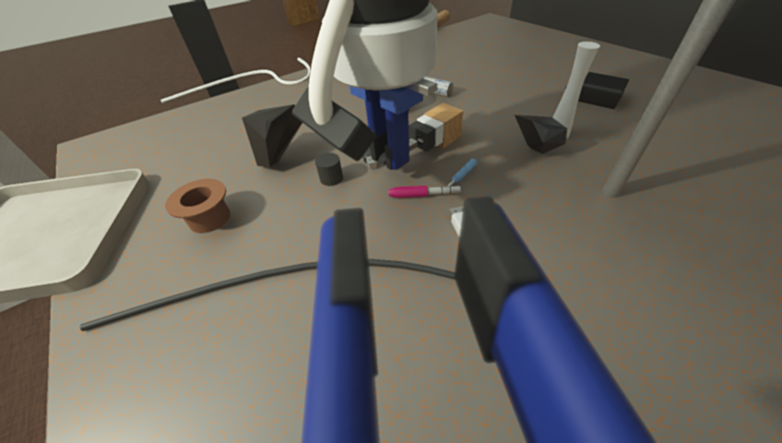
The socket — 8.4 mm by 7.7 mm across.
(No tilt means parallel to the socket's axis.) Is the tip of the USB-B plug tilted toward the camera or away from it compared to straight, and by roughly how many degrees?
Toward the camera, 4°
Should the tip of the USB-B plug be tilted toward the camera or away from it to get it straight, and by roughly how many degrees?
Away from the camera, 4°
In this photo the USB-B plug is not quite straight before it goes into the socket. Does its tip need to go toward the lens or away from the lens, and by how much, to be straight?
Away from the lens, 4°
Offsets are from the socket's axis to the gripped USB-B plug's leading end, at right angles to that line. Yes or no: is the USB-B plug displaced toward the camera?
Yes
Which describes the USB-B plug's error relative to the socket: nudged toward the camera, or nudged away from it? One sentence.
It's nudged toward the camera.
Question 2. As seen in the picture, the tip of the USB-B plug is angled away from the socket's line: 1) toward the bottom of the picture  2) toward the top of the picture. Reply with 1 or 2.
1
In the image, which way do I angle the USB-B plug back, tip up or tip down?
Tip up
